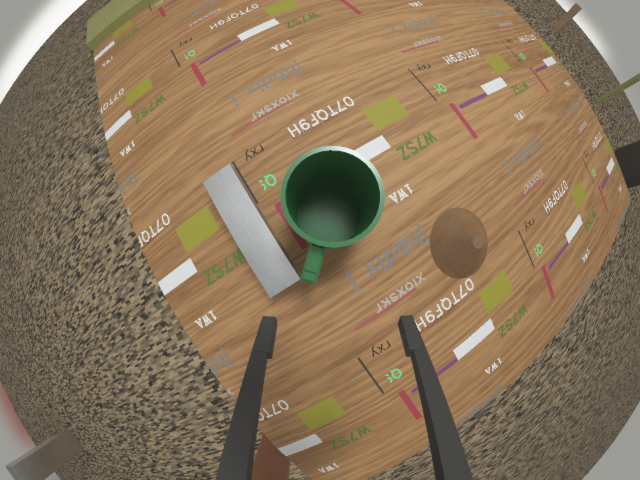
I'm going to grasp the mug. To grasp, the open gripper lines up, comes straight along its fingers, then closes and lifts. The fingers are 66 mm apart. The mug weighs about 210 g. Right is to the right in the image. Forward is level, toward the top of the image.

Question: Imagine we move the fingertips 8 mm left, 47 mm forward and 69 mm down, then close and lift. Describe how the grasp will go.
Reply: It's held firmly, and lifts cleanly.
